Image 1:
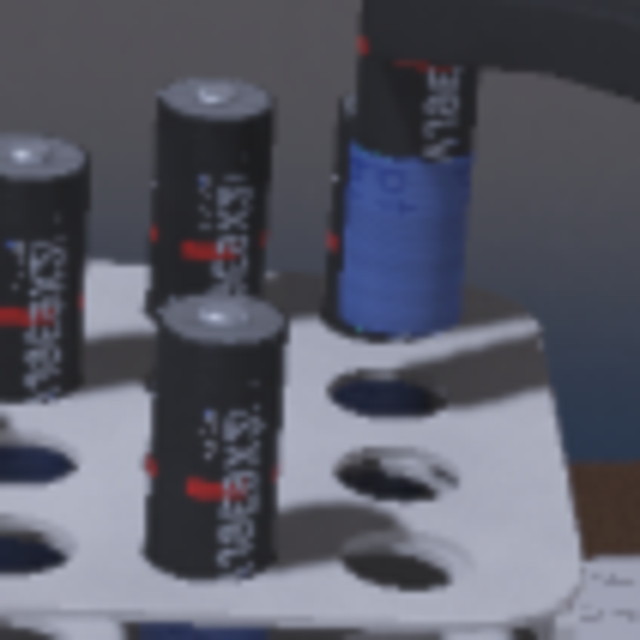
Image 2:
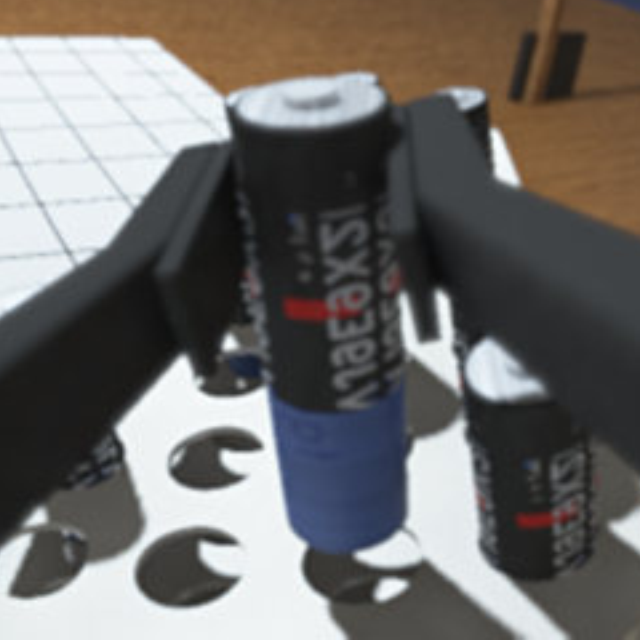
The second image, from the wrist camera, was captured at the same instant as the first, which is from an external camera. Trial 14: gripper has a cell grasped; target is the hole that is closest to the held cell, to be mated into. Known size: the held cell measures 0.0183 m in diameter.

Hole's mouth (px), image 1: (388, 394)
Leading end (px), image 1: (399, 317)
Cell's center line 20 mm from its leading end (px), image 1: (409, 192)
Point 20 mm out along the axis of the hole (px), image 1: (398, 274)
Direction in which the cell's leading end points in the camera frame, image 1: [-0.09, 0.95, 0.31]
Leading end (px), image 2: (347, 510)
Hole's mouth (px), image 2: (360, 558)
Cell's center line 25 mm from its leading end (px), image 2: (335, 384)
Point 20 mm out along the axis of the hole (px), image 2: (339, 474)
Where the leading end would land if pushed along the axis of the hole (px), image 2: (360, 562)
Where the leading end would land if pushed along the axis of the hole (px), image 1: (393, 394)

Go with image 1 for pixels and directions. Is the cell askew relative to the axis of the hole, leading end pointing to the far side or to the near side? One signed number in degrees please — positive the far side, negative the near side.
-6

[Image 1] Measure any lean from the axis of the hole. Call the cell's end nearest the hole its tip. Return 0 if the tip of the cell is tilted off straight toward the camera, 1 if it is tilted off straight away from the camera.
0
